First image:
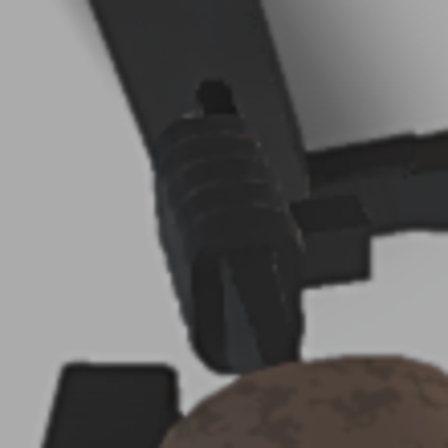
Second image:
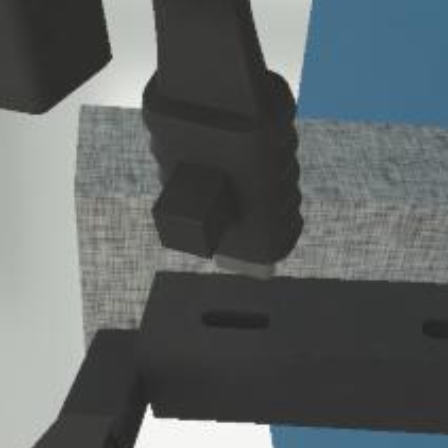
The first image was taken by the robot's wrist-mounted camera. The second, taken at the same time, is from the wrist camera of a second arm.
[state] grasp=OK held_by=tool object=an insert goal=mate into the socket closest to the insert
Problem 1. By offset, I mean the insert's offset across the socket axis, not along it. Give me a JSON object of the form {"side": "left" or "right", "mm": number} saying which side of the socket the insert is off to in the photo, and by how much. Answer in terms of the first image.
{"side": "left", "mm": 3.0}
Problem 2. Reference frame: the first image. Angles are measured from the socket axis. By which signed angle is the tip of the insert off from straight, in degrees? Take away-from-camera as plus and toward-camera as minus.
+2.2°
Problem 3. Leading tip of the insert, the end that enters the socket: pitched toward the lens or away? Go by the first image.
Away
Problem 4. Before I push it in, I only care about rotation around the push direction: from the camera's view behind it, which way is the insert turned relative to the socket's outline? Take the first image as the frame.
Clockwise
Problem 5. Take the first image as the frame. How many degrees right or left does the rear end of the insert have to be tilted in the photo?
8.9° left.
